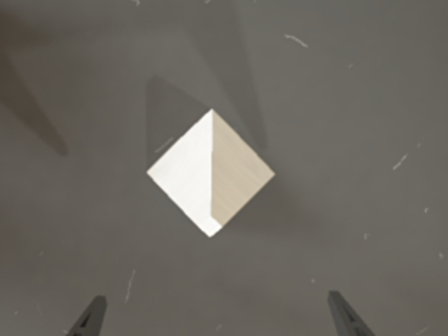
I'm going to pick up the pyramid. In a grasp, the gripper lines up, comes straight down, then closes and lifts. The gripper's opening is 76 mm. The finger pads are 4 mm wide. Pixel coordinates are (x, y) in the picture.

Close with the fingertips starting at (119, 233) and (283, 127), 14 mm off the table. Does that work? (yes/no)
yes
